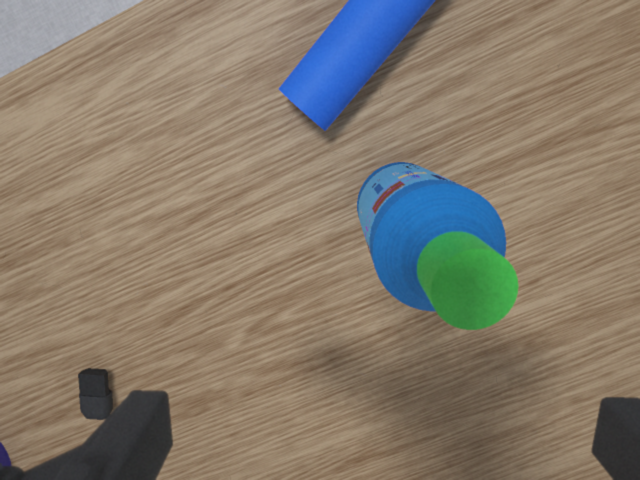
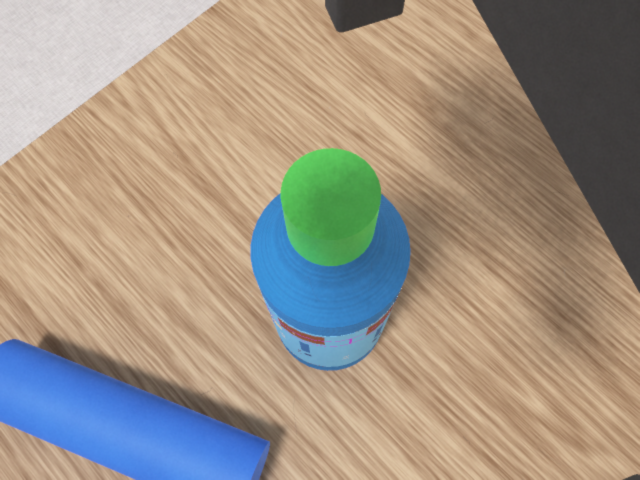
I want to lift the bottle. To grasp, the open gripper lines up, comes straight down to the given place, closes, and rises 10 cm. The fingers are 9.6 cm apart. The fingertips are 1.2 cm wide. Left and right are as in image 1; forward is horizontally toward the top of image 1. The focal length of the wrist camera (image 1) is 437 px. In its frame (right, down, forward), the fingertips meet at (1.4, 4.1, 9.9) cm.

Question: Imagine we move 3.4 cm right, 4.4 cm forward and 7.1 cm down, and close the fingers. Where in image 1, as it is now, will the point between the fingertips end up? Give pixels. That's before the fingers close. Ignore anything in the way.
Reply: (456, 187)

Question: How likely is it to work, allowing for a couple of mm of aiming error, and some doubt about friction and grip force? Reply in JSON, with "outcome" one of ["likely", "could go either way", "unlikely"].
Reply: {"outcome": "unlikely"}
